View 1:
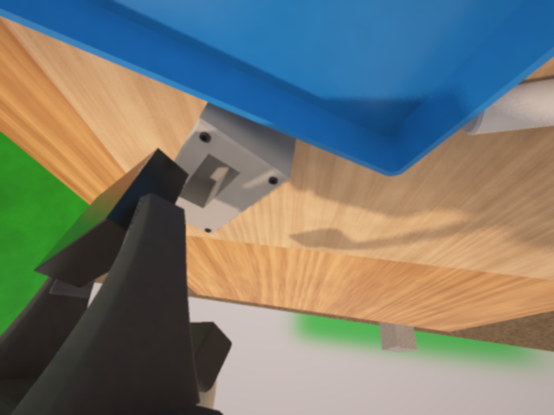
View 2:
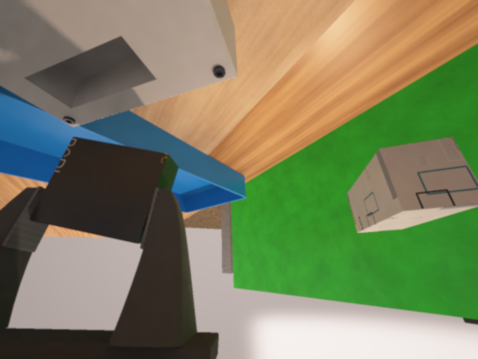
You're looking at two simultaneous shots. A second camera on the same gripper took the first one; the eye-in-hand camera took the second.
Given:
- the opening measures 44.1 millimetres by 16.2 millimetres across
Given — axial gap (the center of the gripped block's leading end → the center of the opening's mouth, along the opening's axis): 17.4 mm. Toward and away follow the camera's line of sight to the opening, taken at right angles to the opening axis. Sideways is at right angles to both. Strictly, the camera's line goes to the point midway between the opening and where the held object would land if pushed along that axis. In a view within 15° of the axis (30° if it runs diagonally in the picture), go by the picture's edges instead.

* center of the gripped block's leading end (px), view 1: (141, 186)
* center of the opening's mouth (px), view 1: (205, 185)
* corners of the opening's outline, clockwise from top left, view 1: (208, 153), (240, 172), (203, 208), (177, 195)
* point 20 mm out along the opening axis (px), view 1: (191, 218)
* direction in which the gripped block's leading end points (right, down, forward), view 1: [-0.01, -0.69, 0.72]
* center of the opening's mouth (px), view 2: (91, 78)
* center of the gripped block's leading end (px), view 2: (129, 152)
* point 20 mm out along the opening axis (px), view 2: (76, 121)
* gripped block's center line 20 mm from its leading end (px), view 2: (111, 194)
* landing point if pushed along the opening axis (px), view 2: (135, 121)
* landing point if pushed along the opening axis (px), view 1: (159, 157)

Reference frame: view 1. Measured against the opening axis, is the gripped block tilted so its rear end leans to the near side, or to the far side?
near side

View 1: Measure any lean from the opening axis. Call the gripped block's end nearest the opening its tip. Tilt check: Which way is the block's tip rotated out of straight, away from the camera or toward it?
The tip is rotated 15° away from the camera.

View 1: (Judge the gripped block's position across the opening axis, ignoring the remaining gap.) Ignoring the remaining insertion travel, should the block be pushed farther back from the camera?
Yes.

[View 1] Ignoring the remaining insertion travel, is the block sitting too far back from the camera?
No.

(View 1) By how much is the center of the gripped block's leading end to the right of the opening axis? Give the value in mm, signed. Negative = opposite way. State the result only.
-23.9

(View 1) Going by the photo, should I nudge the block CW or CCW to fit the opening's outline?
Nudge it 17° CCW.

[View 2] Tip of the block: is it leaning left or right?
Right.

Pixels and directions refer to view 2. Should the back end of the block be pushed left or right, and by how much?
Right, 8°
